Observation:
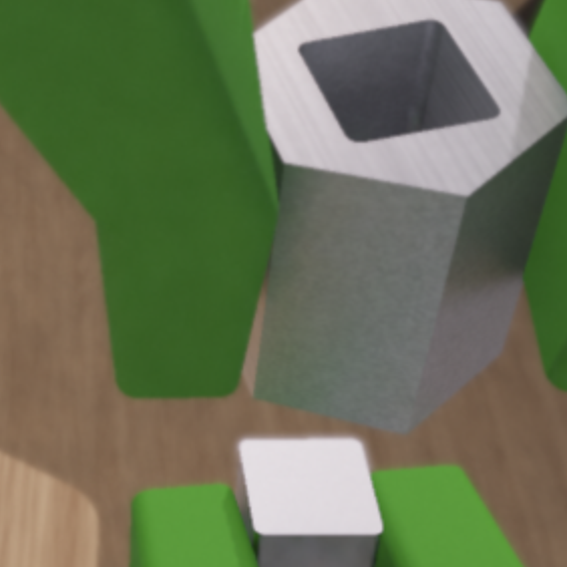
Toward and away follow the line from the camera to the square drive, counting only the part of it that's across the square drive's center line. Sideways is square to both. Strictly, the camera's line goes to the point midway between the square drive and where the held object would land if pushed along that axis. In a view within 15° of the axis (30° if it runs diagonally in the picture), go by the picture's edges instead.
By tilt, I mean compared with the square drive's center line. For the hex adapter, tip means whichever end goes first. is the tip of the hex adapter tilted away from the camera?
yes
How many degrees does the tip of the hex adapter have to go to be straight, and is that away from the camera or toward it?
6.8°, toward the camera
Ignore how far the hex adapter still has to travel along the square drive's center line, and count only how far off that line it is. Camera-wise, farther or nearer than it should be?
Farther
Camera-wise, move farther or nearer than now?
Nearer
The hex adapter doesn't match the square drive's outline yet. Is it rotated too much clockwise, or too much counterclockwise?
It's rotated too much counterclockwise.
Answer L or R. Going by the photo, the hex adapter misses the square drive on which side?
R
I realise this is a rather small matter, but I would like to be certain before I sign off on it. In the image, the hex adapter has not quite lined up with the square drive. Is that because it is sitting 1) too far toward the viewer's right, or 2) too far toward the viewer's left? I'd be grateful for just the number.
1
